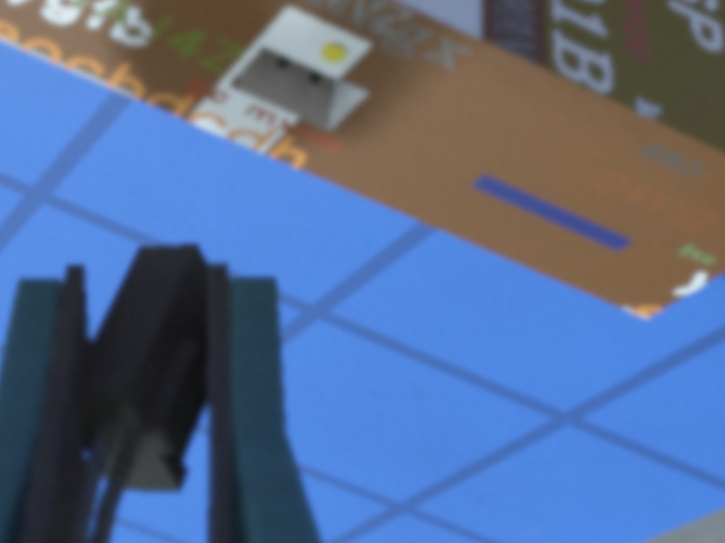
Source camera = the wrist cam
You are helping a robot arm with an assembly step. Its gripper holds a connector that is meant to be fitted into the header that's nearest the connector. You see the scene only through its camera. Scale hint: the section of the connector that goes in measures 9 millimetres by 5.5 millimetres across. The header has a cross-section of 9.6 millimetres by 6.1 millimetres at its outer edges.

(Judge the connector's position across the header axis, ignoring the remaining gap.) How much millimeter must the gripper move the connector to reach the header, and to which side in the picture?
6.2 mm to the right

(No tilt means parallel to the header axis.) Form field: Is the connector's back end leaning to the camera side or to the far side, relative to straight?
The back end leans 9.2° to the camera side.

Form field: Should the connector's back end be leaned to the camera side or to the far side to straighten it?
The back end should be leaned 9.2° to the far side.

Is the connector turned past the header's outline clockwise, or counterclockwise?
clockwise

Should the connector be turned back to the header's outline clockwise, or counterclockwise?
counterclockwise

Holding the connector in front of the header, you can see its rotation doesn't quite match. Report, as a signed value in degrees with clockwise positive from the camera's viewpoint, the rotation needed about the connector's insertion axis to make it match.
-37.0 degrees

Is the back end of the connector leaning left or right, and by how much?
Left, 11.4°

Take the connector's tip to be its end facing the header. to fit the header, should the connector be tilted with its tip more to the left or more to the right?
left

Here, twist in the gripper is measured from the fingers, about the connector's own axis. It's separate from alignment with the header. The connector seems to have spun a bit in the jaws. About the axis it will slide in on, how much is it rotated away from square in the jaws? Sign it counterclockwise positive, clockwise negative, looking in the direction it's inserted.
22.2°

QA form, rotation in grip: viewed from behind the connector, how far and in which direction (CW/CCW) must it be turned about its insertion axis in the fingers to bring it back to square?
22.2° CW

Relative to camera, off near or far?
Far

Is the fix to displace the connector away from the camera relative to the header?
No

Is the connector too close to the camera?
No.
